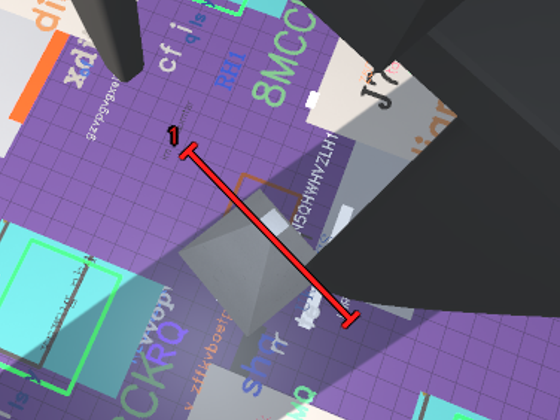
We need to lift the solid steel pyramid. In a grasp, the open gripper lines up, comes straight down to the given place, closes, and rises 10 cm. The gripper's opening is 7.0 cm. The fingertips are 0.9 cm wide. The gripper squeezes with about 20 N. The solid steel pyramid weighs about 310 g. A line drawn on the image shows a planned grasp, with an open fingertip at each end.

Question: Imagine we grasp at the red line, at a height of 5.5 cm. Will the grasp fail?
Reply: Yes.
